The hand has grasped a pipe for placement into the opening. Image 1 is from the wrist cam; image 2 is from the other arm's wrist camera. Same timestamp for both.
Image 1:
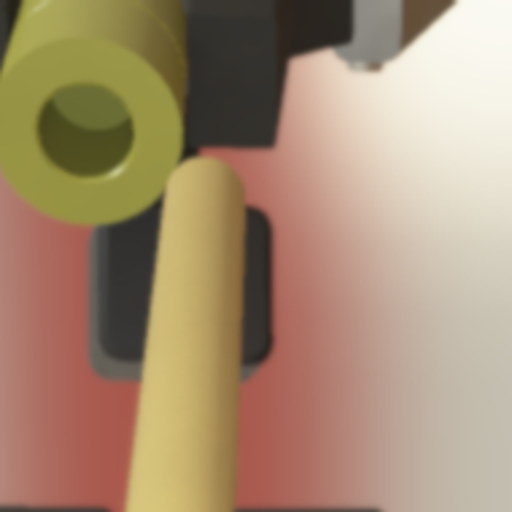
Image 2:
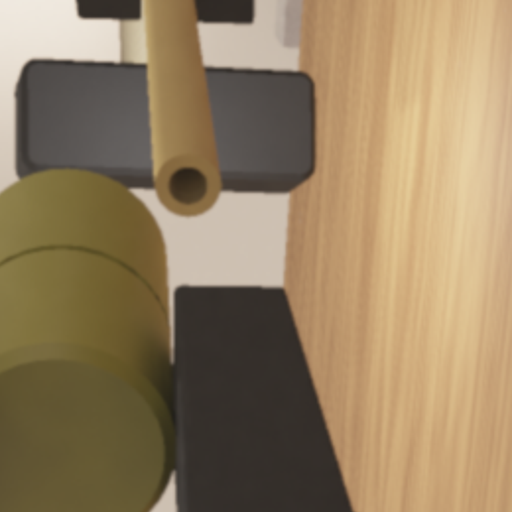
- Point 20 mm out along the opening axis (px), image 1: [74, 197]
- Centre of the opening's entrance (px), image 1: [86, 132]
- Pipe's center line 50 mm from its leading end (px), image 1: [190, 395]
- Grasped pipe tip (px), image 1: [205, 196]
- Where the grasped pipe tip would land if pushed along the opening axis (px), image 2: [195, 278]
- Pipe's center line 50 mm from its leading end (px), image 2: [173, 50]
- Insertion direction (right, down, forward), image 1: [-0.11, -0.49, 0.87]
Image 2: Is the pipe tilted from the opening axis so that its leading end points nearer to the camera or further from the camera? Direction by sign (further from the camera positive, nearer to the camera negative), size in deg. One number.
-1
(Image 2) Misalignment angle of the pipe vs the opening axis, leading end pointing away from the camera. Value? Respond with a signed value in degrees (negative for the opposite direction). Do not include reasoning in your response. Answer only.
-1
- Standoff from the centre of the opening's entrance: 24.0 mm
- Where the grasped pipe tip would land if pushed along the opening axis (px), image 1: [209, 119]
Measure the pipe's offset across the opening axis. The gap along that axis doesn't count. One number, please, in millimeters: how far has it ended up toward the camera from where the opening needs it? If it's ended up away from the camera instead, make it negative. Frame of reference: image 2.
-1.7 mm
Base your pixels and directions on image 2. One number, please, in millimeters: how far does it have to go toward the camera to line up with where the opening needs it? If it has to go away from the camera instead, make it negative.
+1.7 mm
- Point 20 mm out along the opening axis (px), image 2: [74, 183]
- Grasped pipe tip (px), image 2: [188, 185]
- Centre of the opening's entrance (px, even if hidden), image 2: [69, 261]
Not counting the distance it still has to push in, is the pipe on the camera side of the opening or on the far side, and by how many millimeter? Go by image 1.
On the camera side, 3.1 mm.
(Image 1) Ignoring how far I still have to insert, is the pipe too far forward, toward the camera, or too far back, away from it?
It's too far forward.
